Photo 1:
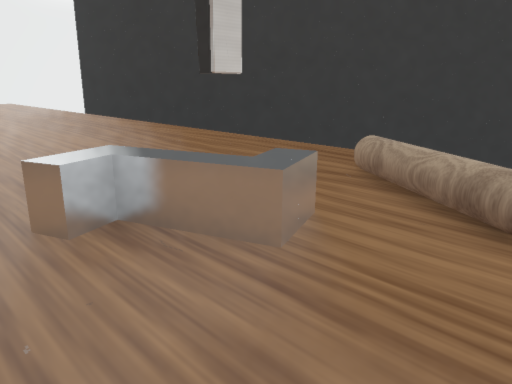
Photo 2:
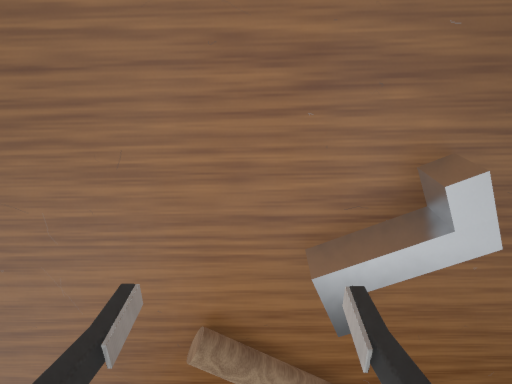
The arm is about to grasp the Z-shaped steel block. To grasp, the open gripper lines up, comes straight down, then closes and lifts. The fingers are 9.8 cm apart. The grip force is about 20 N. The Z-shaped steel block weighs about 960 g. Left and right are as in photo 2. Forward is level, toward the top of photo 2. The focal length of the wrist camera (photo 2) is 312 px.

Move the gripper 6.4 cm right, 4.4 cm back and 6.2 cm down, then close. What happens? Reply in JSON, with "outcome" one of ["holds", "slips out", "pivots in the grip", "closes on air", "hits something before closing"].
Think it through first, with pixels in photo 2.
Open fingertips: (269, 283) and (406, 285)
Their height above the table: 0.7 cm
Way in: clear.
The fingers overlap it by 2.6 cm from their tips.
Width at the pads: 2.9 cm
Once gripped, the pads press on it about 20° from head-on.
Weight: about 960 g
Center of mass: (393, 249), 4.9 cm horizontally from the middle of where it's gripped
That's more twist than the pads can resist.
Answer: {"outcome": "pivots in the grip"}

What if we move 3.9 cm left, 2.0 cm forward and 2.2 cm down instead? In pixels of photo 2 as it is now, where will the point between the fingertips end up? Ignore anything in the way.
(170, 234)

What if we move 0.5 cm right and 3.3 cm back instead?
(252, 344)

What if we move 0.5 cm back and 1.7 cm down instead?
(244, 279)

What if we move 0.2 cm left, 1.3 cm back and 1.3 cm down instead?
(240, 296)
